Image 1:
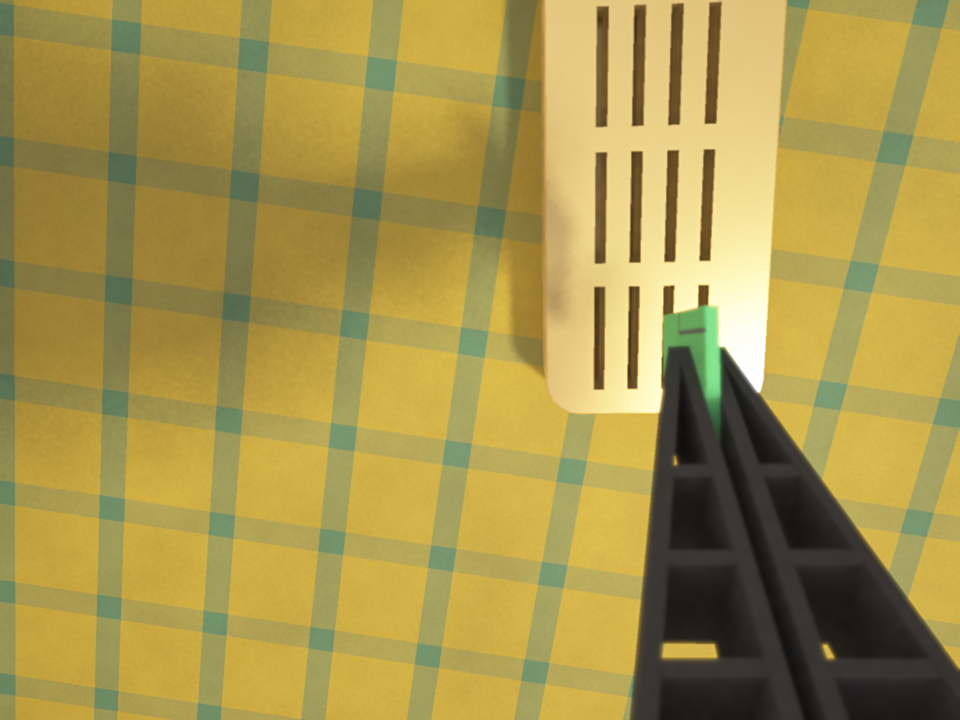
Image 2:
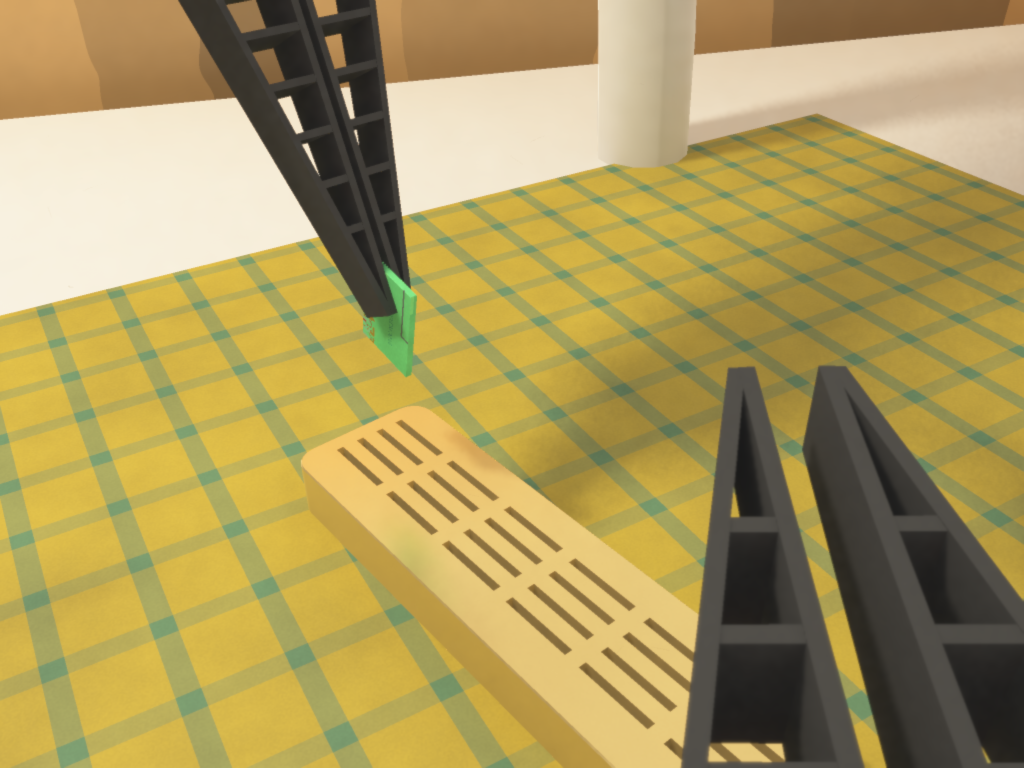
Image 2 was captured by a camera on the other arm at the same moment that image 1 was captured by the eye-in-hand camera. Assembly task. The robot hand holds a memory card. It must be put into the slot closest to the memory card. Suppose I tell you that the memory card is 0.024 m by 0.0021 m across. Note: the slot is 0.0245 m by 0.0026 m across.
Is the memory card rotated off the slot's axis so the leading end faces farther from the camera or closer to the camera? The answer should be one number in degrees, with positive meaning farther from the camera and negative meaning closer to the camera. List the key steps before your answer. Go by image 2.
Leading end at (386, 353)
30 mm back along its center line: (390, 278)
If it were straight, that would be at (377, 267)
The difference has a component of 9.5 px closer to the camera
At about 1.59 px/mm, that's 9.5 / 1.59 = 6.0 mm
Its tail end leans asin(6.0 / 30) = 12° that way, so its leading end points farther from the camera
=> +12
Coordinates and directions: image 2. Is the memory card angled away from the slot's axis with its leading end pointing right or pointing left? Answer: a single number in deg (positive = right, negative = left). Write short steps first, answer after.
Leading end at (386, 353)
30 mm back along its center line: (390, 278)
If it were straight, that would be at (377, 267)
The difference has a component of 11.2 px right
At about 3.44 px/mm, that's 11.2 / 3.44 = 3.3 mm
Its tail end leans asin(3.3 / 30) = 6° that way, so its leading end points left
=> -6
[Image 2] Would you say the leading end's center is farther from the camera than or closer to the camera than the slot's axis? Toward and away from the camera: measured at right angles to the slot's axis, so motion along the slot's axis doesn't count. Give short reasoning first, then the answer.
Image 2: leading end at (386, 353), slot at (399, 446)
Image 1: leading end at (669, 380), slot at (633, 338)
Let g be the gap along the axis, d the offset away from image 2's camera, and s the offset to the right in image 2
s ≈ -1.0 mm
In image 2 it looks 29.2 mm out along the axis: 0.79 g + 0.61 d = 29.2
In image 1 it looks 1.0 mm across the axis (right is positive): -0.9 d - 0.43 s = 1.0
Solving: g = 37.5 mm, d = -0.6 mm
=> Closer
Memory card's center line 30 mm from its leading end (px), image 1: (709, 387)
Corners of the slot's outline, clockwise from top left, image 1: (628, 286), (640, 285), (637, 389), (626, 389)
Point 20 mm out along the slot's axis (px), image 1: (647, 358)
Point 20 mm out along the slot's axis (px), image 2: (394, 397)
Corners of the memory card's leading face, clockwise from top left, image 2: (362, 332), (368, 330), (411, 375), (405, 377)
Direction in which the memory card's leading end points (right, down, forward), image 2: [-0.12, 0.71, 0.70]
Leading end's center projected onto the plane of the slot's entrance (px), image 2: (396, 448)
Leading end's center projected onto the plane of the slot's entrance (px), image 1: (638, 338)
